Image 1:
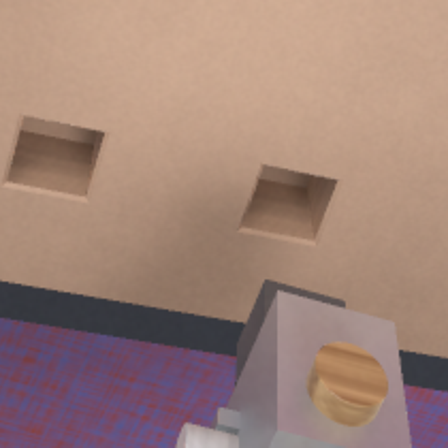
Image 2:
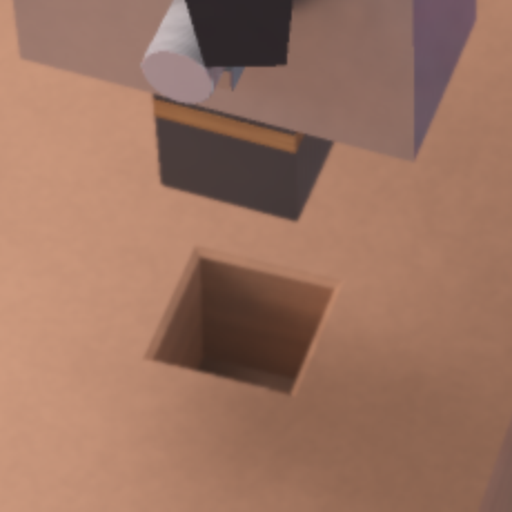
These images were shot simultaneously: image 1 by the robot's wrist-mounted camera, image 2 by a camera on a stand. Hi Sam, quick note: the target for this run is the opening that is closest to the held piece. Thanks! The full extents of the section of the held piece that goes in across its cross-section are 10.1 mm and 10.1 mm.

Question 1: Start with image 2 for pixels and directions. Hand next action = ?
Tilt the held piece's back end 4° away from the camera, pivoting on its leading end. Turn it 2° counterclockwise, as seen from its back end. Shift the held piece 1 mm left and 1 mm away from the camera. Then push it straight in.

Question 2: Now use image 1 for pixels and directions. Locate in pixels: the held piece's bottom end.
(290,319)

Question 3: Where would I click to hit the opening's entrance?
(289,206)

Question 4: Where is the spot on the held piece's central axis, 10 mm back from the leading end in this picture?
(291,388)

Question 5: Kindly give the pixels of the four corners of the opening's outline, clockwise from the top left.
(264,167), (338,182), (314,243), (241,229)

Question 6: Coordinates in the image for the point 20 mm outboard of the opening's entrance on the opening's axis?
(303,318)

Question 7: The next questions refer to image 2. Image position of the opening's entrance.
(244,319)

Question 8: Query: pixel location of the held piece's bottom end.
(255,153)

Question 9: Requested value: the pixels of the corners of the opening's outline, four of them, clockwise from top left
(199,252), (334,284), (290,389), (152,355)

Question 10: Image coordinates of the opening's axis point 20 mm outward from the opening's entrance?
(240,129)

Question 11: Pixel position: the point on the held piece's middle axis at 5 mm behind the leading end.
(252,106)

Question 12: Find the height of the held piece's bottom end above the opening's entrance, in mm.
19 mm

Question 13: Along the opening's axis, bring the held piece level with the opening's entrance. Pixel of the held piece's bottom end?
(258,334)

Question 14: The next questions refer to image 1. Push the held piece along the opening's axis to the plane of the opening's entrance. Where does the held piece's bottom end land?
(279,212)
